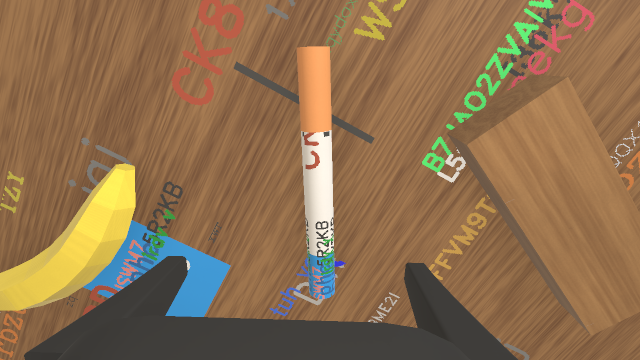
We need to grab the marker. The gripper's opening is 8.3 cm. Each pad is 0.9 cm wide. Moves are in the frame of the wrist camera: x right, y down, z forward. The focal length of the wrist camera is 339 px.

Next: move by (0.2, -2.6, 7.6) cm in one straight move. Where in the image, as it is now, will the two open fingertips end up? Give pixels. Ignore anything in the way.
(238, 190) and (375, 194)

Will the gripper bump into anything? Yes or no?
Yes
